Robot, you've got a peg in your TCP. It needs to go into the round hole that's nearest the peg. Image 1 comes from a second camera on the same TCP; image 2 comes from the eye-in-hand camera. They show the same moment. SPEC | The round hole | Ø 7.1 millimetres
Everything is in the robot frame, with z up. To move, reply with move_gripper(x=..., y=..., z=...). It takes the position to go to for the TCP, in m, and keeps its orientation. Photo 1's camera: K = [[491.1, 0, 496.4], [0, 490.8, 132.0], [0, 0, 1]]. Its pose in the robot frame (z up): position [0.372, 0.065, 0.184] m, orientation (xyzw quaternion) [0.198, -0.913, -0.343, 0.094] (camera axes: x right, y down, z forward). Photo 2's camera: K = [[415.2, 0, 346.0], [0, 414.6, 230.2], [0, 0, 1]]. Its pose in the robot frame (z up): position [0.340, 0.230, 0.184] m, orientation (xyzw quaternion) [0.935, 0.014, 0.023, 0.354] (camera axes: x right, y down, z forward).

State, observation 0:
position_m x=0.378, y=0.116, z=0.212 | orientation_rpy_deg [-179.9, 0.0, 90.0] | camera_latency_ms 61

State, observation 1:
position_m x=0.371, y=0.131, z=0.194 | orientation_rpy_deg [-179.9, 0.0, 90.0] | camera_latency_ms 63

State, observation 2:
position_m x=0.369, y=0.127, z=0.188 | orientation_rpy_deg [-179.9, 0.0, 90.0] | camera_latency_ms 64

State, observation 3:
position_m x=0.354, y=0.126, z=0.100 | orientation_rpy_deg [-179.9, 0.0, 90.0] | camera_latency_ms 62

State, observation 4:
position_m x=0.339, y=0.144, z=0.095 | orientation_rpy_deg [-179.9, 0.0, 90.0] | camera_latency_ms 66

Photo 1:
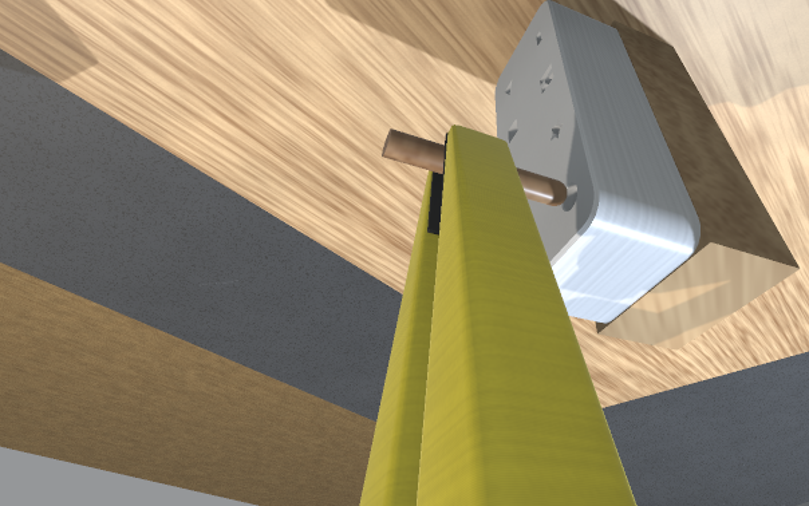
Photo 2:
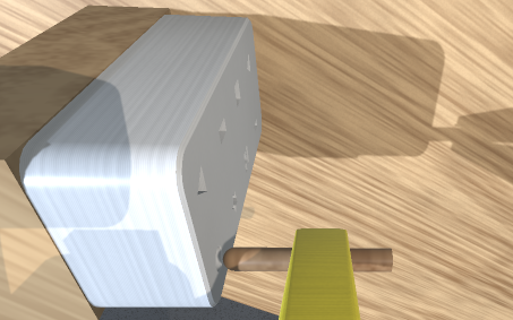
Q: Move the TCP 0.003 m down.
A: move_gripper(x=0.339, y=0.144, z=0.092)
